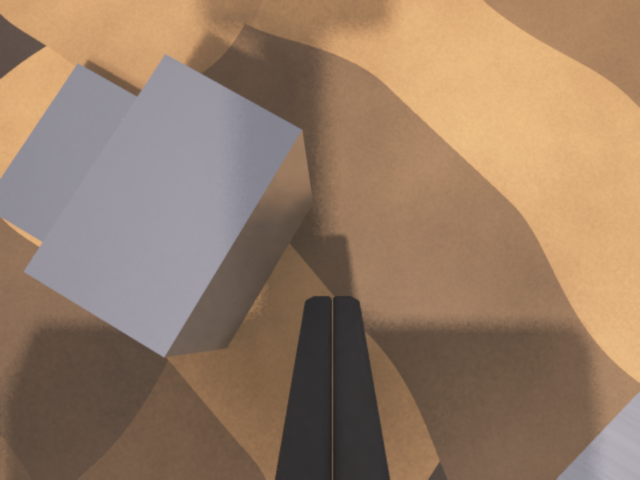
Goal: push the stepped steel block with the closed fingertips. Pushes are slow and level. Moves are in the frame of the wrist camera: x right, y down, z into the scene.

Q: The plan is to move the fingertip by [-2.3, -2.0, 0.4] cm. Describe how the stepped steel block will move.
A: It slides, and turns counterclockwise by about 10° (seen from above).

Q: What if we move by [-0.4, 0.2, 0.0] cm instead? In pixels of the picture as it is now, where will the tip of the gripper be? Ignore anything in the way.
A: [314, 316]
